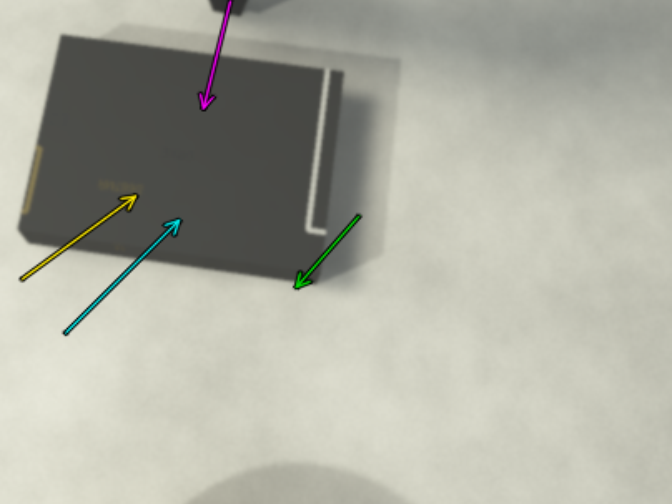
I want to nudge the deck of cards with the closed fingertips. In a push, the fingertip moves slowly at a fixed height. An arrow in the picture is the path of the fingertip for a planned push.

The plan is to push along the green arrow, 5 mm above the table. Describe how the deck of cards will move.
It slides, and turns clockwise by about 15° (seen from above).
